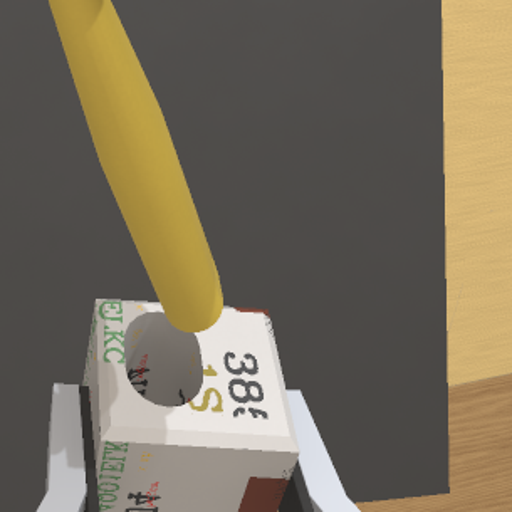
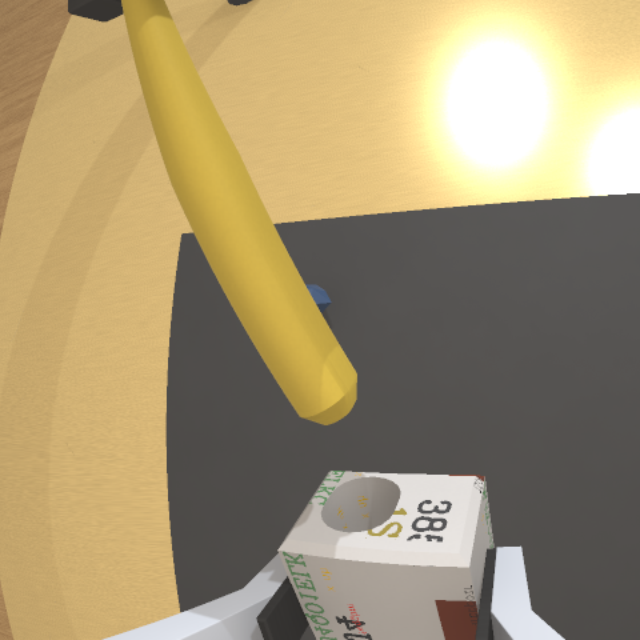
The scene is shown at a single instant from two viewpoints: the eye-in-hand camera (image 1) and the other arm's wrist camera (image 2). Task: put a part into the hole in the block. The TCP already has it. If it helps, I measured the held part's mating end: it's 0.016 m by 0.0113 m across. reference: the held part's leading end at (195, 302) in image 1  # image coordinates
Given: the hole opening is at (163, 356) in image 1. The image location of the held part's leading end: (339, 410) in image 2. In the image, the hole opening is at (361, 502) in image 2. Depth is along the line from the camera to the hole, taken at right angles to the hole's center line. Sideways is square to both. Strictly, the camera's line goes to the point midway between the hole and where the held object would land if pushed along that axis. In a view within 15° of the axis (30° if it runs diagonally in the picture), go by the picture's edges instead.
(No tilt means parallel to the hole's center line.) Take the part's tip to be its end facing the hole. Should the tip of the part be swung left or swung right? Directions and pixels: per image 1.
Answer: It should be swung left.
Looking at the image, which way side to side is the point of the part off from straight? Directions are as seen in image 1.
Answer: Right
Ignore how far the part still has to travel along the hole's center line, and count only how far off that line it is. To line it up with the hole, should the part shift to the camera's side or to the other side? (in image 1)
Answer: the other side
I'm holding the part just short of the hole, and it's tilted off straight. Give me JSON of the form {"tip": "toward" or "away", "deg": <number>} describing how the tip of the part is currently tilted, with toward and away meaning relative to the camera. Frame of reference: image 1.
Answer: {"tip": "away", "deg": 12}
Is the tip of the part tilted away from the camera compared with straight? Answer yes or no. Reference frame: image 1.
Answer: yes
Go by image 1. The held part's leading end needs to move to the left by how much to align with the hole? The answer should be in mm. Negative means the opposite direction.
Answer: 3.8
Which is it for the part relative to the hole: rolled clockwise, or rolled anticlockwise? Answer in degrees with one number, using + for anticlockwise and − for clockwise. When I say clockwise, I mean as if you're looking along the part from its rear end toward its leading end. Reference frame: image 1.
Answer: 1
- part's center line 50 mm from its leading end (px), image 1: (131, 138)
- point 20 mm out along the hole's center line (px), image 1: (176, 297)
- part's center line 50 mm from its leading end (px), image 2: (208, 173)
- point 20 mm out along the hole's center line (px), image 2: (342, 424)
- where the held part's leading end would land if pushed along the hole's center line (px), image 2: (364, 517)
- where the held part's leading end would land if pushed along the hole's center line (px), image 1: (176, 380)
